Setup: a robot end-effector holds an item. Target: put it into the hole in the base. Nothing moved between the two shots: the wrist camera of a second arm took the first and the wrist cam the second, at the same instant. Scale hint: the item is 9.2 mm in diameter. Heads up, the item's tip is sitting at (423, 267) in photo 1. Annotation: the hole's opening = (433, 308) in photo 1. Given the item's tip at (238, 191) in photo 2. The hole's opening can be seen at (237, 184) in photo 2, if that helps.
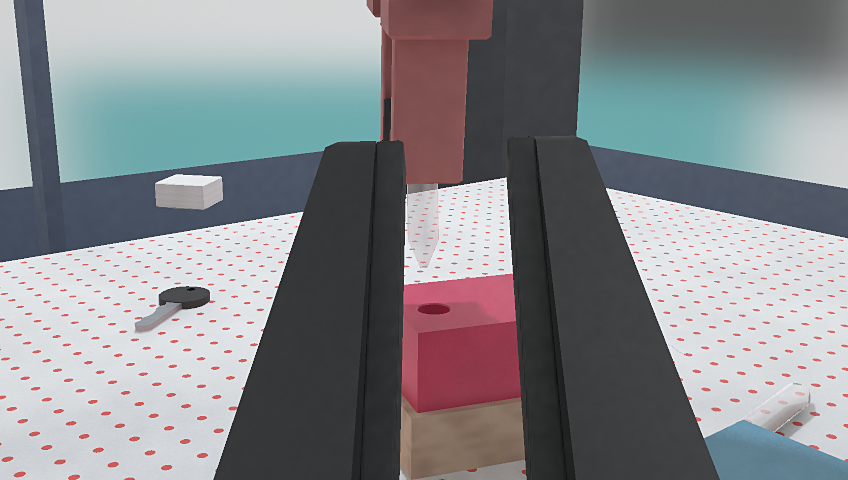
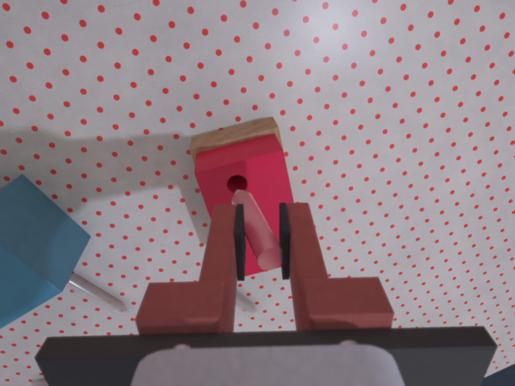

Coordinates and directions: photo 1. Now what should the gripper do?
Swing the item's back end 9° nearer to the camera, pivoting on its tip. Move the item 3.1 mm to the right and 0.8 mm further from the camera. Then push it straight in.
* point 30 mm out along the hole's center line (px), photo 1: (435, 212)
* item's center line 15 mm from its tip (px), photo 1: (423, 217)
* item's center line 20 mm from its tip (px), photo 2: (249, 214)
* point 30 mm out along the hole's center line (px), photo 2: (242, 217)
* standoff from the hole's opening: 13.4 mm
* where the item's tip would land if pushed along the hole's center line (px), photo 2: (236, 178)
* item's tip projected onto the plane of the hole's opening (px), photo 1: (423, 309)

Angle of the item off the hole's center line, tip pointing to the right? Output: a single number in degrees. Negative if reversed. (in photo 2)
-9

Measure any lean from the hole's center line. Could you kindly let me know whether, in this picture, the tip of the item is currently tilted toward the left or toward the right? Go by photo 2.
The tip is tilted toward the left.

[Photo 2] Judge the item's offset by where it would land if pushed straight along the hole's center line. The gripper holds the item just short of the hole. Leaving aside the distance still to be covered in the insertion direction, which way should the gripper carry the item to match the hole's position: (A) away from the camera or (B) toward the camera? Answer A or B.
A
